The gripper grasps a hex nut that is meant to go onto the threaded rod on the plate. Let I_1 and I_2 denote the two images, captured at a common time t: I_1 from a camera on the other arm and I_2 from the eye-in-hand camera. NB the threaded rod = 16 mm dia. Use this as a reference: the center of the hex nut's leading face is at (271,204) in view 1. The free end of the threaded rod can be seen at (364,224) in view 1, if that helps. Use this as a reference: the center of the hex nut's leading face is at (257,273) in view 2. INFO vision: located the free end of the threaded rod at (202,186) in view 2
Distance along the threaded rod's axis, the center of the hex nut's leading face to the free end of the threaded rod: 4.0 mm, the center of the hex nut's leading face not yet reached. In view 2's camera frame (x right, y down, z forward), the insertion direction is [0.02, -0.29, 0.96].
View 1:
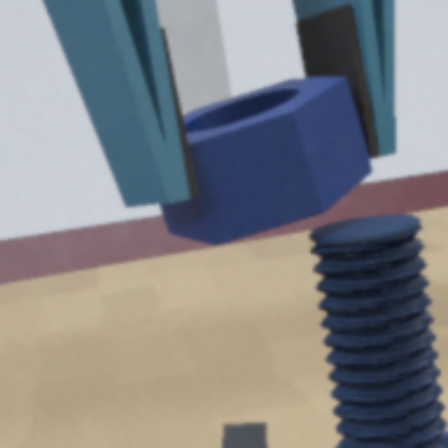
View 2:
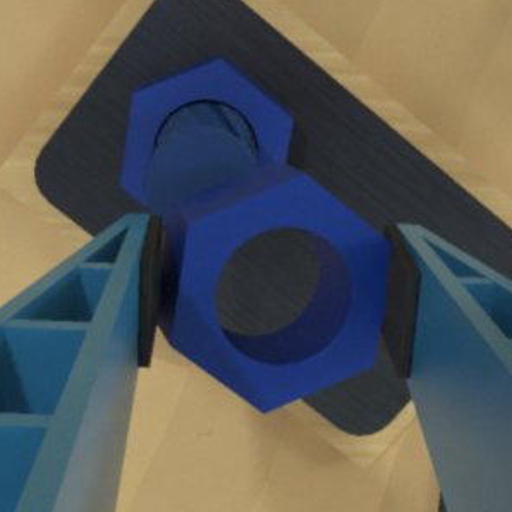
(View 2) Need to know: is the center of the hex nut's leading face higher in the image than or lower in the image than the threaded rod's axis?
Lower
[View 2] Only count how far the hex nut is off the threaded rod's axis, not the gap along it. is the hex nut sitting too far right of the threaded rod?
yes
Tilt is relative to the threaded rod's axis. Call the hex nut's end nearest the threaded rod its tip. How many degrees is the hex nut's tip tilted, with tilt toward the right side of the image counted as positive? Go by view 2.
-12°
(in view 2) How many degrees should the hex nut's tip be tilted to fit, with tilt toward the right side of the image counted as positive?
12°
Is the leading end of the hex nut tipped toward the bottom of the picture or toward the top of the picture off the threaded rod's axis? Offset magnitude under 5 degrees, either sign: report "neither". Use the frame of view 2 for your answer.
neither
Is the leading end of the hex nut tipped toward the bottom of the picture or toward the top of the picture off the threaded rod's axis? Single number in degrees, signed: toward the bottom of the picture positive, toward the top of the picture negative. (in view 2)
+1
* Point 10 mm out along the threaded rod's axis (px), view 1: (354,150)
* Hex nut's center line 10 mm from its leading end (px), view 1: (248,135)
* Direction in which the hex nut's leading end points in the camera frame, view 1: [0.29, 0.88, 0.37]
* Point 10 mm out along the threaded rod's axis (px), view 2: (201,198)
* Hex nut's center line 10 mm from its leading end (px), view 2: (276,290)
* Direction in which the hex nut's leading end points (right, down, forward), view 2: [-0.19, -0.27, 0.94]
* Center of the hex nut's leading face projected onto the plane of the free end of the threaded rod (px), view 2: (256,266)
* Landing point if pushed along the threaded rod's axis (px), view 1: (275,232)
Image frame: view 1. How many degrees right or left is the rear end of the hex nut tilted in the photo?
9° left.
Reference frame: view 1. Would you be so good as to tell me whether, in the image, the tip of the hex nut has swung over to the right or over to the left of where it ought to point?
It has swung 9° over to the right.
